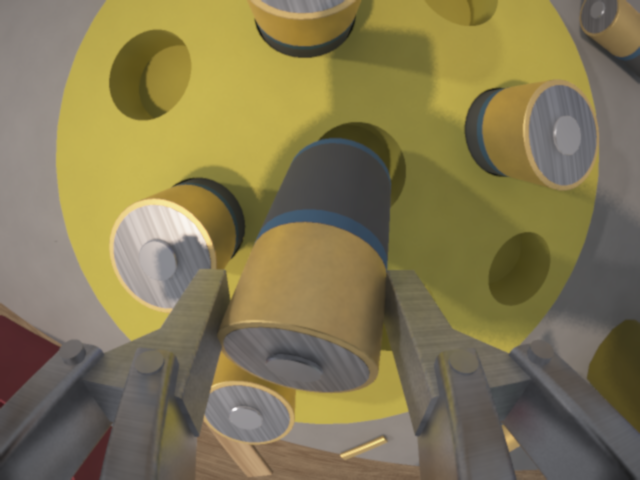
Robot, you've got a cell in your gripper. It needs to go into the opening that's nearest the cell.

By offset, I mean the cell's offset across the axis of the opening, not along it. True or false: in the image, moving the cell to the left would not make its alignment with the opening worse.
False
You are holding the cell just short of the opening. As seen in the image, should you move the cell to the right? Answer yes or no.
Yes
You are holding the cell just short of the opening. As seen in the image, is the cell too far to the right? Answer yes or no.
No
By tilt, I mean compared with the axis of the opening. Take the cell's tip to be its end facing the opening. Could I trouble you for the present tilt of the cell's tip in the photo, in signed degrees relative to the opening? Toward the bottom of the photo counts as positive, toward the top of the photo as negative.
-28°
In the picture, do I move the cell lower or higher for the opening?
Move it higher in the picture.
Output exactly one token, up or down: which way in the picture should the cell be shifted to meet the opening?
up
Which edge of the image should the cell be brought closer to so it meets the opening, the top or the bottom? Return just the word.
top
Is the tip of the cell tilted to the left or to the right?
The tip is tilted to the right.
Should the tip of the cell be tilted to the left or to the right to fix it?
The tip should be tilted to the left.
